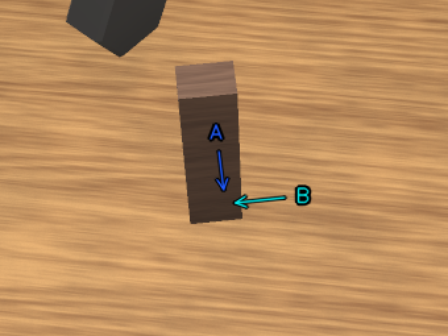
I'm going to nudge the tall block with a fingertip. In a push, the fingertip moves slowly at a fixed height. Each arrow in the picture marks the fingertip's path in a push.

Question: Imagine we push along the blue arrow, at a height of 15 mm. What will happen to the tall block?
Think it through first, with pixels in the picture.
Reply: The push goes from (218, 151) to (223, 189).
In the picture, it goes mostly down.
The center of mass is at (210, 147). Projected to the push's height, it's at (213, 191).
The push's line passes right of the center of mass.
Pushing down, right of the center of mass, turns it clockwise.
Answer: It slides, and turns clockwise by about 40° (seen from above).
